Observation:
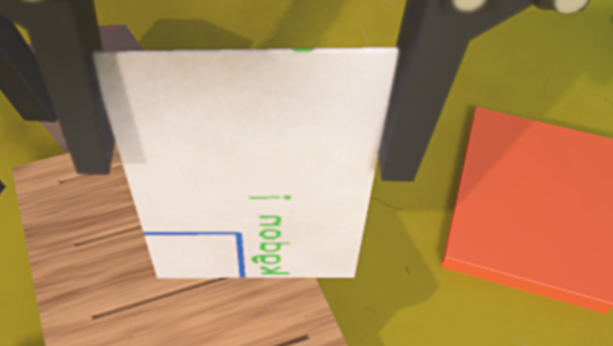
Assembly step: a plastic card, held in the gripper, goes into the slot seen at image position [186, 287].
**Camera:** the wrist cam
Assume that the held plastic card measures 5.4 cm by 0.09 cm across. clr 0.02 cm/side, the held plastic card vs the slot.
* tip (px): (255, 276)
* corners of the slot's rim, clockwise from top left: (95, 313), (271, 260), (273, 263), (96, 317)
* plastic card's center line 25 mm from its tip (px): (252, 229)
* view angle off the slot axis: 30 deg
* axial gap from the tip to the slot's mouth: 8.6 mm
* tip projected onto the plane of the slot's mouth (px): (255, 291)
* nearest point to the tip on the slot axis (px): (184, 272)
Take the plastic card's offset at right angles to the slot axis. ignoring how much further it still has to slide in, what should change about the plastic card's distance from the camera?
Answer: make it farther
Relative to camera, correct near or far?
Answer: Far
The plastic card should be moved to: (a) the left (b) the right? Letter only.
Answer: a
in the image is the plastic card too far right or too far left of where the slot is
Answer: too far right
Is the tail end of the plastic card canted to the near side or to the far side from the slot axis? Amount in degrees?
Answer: 3 deg to the near side
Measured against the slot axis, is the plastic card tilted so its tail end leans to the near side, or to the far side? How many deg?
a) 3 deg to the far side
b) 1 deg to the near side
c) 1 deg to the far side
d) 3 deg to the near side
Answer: d
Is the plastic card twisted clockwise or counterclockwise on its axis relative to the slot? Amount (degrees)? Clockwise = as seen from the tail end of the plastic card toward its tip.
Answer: 20 deg clockwise
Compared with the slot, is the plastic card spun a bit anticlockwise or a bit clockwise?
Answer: clockwise
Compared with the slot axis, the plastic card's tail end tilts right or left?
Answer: left
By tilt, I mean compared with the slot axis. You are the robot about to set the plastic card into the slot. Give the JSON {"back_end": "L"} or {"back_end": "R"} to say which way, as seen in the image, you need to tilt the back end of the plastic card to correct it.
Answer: {"back_end": "R"}
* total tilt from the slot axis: 4 deg
